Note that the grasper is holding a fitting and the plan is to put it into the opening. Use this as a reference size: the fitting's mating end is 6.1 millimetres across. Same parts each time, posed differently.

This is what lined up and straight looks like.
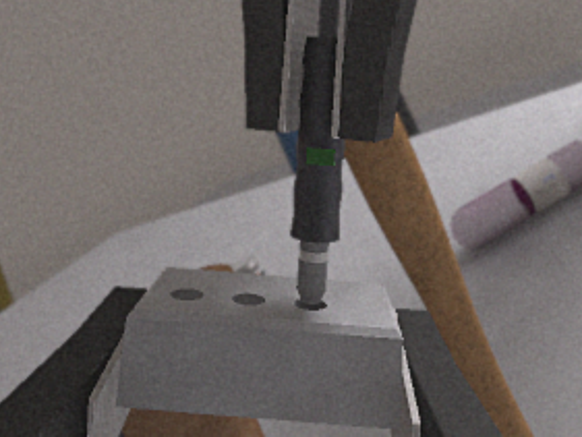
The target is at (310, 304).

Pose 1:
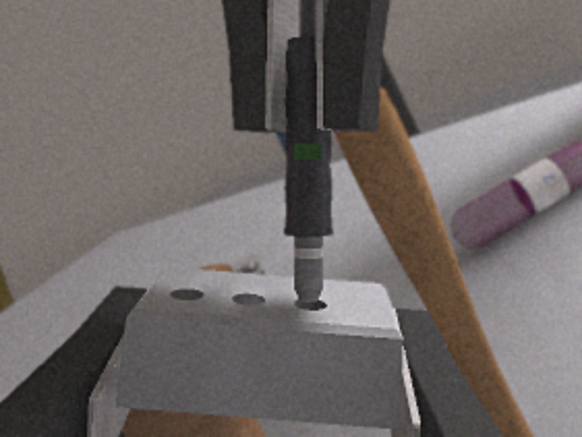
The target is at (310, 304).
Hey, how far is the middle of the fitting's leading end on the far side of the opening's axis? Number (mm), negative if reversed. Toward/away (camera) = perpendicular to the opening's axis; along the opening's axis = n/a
-0.1
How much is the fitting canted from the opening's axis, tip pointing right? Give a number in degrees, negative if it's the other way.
4
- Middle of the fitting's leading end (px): (308, 299)
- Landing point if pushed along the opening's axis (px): (308, 304)
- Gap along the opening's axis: 0.8 mm

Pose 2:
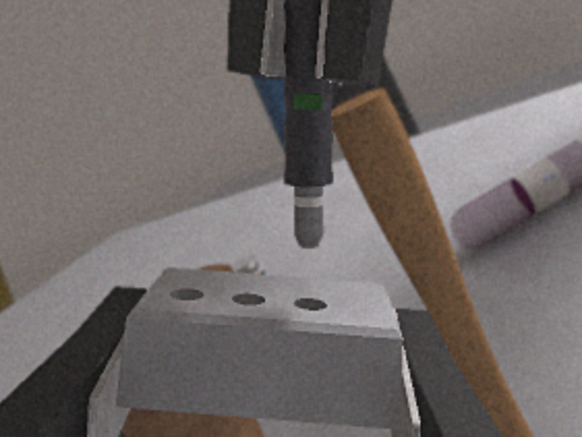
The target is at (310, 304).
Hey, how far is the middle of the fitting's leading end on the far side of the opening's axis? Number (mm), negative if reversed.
-3.6
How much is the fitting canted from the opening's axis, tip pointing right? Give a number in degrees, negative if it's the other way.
4
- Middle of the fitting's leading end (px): (308, 245)
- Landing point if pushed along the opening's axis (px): (304, 309)
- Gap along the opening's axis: 11.8 mm

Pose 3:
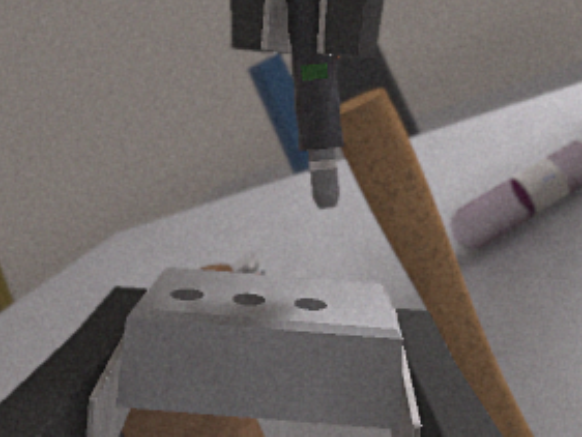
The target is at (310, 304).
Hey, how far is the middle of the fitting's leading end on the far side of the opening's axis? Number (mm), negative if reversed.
4.3
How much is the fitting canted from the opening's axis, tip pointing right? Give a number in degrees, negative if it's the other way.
10
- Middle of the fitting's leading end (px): (327, 207)
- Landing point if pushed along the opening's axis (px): (321, 297)
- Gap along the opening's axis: 17.9 mm

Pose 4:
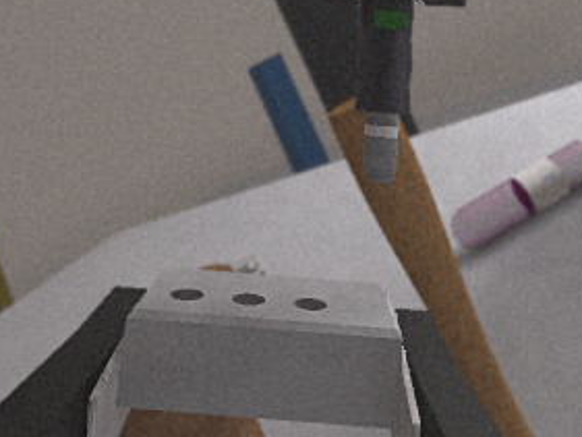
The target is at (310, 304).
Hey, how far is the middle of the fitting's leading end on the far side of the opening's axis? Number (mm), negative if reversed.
-20.5
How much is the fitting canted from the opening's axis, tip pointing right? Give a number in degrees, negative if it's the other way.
0
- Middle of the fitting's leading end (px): (379, 181)
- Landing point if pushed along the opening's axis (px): (371, 352)
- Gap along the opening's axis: 27.7 mm

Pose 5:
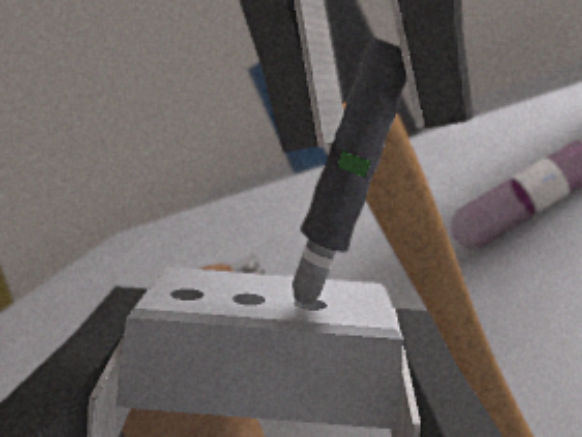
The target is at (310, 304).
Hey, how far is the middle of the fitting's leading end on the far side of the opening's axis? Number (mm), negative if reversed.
-4.8
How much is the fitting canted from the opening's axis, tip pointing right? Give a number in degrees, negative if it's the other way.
-17
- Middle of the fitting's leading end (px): (302, 299)
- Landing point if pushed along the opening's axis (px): (301, 312)
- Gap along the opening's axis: 2.2 mm

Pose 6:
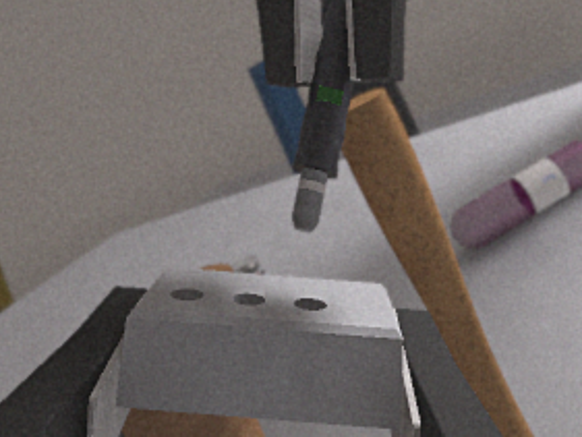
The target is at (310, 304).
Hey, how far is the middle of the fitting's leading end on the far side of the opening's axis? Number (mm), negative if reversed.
3.0
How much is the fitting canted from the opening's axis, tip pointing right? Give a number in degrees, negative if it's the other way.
-8
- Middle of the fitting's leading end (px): (303, 230)
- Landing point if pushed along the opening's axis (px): (298, 298)
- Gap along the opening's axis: 13.1 mm

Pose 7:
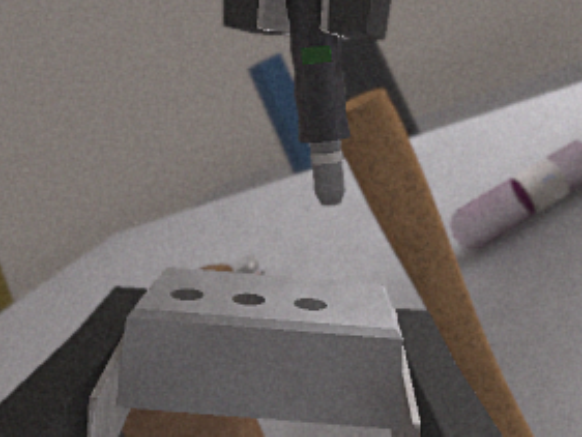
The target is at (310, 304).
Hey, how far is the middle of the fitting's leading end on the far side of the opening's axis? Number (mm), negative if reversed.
-10.4
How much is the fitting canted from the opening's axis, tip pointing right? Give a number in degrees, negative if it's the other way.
10
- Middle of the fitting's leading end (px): (331, 203)
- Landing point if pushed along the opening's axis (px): (323, 325)
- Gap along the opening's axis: 21.3 mm
